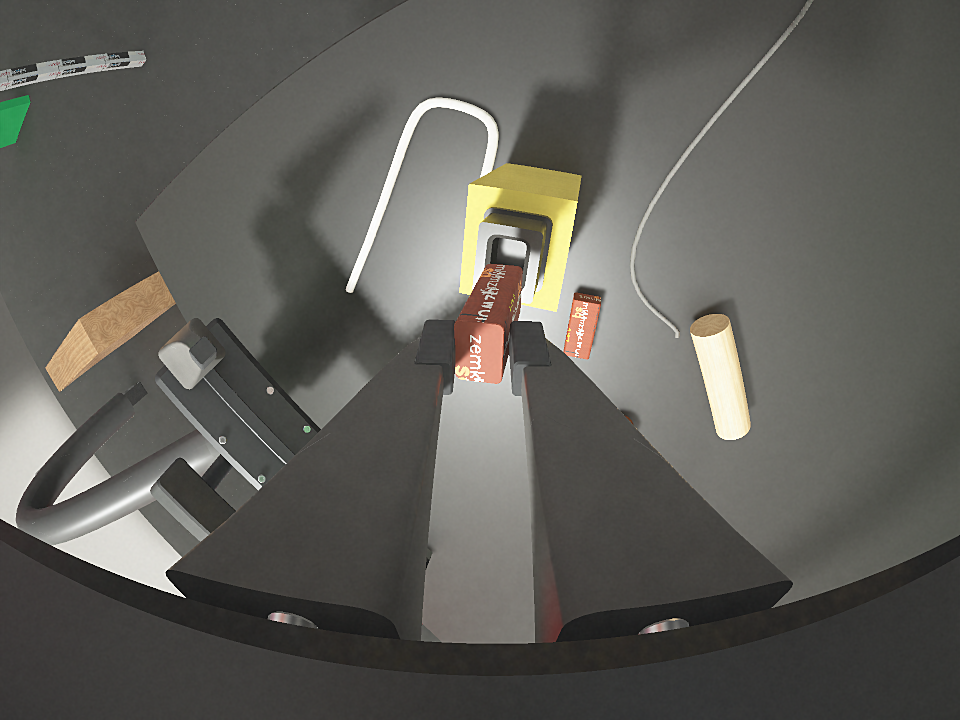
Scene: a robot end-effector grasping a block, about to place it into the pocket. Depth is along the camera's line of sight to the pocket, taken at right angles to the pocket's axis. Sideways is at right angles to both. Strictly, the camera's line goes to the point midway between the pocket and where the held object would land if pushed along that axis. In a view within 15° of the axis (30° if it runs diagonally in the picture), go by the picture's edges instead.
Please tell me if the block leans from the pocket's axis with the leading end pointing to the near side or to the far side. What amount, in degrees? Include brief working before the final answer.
If it were straight, the block would be seen about 25° from end-on
It's seen about 25° from end-on
Its tail end leans 25 - 25 = 0°
Answer: 0°

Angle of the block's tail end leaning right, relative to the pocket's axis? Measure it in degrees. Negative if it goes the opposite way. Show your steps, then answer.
Leading end at [503, 289]
30 mm back along its center line: [486, 332]
If it were straight, that would be at [482, 330]
The difference has a component of 4.8 px right
At about 3.64 px/mm, that's 4.8 / 3.64 = 1.3 mm
Its tail end leans asin(1.3 / 30) = 2° that way, so its leading end points left
Answer: 2

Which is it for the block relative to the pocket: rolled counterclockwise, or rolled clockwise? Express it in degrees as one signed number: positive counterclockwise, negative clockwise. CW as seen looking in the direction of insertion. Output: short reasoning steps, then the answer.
Across its leading end, its midline runs from [484, 288] to [521, 291]
Matched to the pocket, that would run from [484, 286] to [521, 293]
So it's rolled about 5° counterclockwise
Answer: 5
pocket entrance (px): [506, 263]
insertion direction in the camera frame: [0.24, -0.51, 0.83]
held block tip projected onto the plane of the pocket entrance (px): [515, 265]
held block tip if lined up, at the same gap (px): [492, 287]
